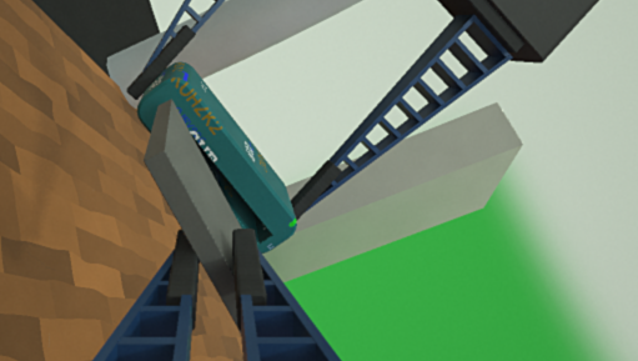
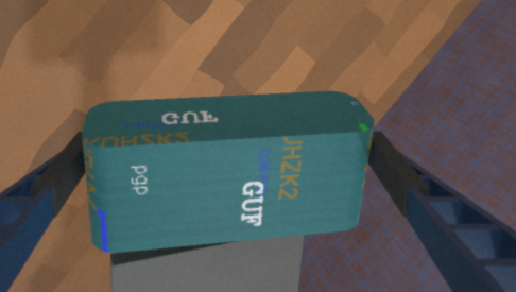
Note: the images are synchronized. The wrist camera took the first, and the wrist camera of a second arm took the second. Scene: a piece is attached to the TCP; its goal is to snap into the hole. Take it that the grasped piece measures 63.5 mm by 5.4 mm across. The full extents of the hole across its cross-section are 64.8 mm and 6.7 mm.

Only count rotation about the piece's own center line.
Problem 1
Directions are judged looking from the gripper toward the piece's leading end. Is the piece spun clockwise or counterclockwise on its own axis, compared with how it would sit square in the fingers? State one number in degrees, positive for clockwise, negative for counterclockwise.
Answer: -27
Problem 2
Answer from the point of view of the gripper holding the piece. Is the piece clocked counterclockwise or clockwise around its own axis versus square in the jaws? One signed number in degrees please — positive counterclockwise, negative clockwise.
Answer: 27
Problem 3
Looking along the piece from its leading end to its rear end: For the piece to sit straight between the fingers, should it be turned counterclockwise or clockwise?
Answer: Counterclockwise
